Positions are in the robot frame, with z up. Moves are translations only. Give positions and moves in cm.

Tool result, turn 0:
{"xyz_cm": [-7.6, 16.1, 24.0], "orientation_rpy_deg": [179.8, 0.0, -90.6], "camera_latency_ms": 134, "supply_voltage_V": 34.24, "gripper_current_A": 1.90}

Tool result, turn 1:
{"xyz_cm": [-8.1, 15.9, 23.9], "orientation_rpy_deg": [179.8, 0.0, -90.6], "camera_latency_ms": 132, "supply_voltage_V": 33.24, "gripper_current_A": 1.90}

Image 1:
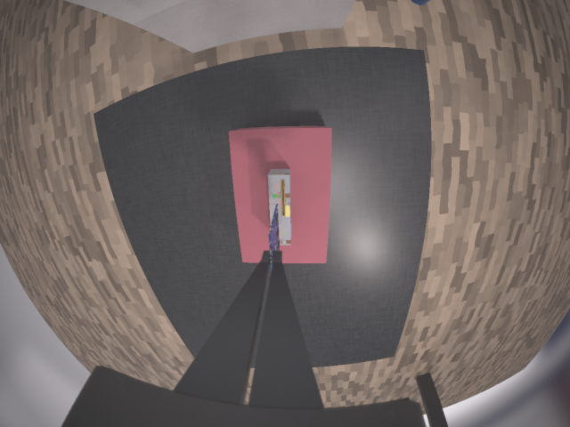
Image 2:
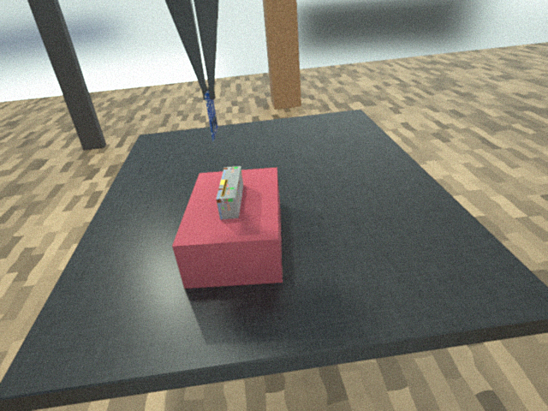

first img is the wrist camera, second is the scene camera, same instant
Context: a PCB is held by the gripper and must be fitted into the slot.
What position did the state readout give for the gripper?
[-8.1, 15.9, 23.9]
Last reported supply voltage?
33.24 V
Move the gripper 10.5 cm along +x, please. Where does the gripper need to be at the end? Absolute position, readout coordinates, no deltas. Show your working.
Now at [-8.1, 15.9, 23.9]
Move by [10.5, 0.0, 0.0]
x: -8.1 + 10.5 = 2.4
y: 15.9 + 0.0 = 15.9
z: 23.9 + 0.0 = 23.9
Answer: [2.4, 15.9, 23.9]
